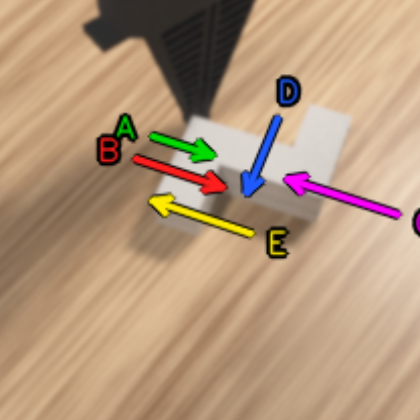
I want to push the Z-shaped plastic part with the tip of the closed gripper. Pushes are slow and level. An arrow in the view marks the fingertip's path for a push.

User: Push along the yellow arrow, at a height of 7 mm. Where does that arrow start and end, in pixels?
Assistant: From (251, 233) to (152, 200)

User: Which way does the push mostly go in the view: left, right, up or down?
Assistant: left

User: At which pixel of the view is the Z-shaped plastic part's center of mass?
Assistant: (254, 169)

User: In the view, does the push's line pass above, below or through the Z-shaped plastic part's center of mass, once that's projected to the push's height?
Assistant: Below it

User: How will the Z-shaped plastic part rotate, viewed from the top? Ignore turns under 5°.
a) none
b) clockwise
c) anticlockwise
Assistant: b
